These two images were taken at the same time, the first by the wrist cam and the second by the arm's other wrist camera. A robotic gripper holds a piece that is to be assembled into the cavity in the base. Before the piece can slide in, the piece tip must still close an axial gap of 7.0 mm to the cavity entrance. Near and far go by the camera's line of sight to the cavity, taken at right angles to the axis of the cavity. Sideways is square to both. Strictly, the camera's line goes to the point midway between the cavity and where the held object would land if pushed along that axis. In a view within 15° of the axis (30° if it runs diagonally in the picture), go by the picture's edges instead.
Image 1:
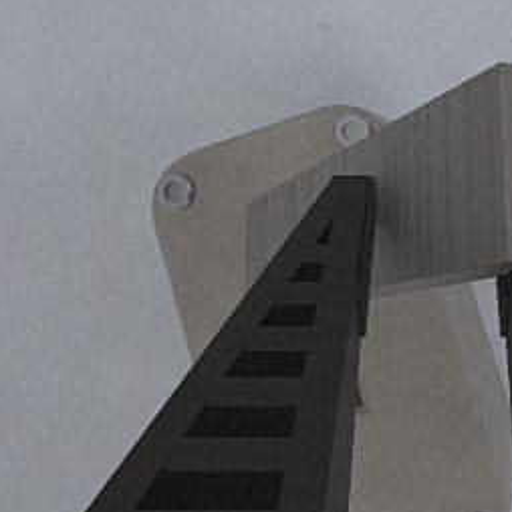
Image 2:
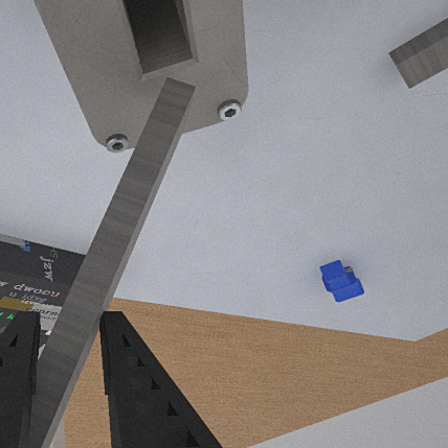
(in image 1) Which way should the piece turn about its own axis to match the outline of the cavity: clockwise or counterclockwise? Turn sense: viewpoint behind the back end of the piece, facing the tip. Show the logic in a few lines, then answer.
Across its tip, its midline runs from (266, 313) to (268, 203)
Matched to the cavity, that would run from (283, 310) to (252, 205)
So it's rolled about 18° clockwise
So: Counterclockwise

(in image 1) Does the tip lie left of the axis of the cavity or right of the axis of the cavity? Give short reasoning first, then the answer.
Tip at (267, 258), cavity at (305, 350)
Gap along the axis ≈ 7.0 mm
Pushed straight in, it lands at (278, 255)
Its miss has a component of 28.1 px left
Scale that way ≈ 6.26 px/mm
Offset = 28.1 / 6.26 = 4.5 mm
So: Left

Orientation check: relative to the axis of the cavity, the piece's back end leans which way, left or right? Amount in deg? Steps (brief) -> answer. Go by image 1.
Tip at (267, 258)
50 mm back along its center line: (386, 215)
If it were straight, that would be at (147, 289)
The difference has a component of 221.7 px right
At about 9.03 px/mm, that's 221.7 / 9.03 = 24.6 mm
Its back end leans asin(24.6 / 50) = 29° that way, so its tip points left
So: Right, 29°

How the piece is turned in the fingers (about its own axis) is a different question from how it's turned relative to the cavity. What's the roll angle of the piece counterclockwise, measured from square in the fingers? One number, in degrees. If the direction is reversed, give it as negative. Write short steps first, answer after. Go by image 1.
Across its tip, its midline runs from (266, 313) to (268, 203)
Square in the fingers, that would run from (265, 313) to (269, 203)
So it's rolled about 2° counterclockwise
So: 2

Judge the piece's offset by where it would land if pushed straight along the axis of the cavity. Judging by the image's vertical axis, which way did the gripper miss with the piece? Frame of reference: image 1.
Up

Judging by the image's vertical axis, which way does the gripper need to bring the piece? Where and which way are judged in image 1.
Down

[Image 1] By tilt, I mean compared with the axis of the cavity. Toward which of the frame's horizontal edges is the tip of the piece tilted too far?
Toward the bottom edge

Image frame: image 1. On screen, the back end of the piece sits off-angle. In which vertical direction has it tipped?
Up
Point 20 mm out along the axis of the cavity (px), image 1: (273, 372)
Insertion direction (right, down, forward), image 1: [0.11, 0.12, 0.99]
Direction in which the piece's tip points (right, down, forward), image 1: [-0.40, 0.26, 0.88]
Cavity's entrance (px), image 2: (160, 33)
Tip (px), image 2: (176, 103)
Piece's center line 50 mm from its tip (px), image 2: (95, 289)
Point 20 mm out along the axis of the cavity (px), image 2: (179, 98)
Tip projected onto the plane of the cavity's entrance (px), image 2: (170, 83)
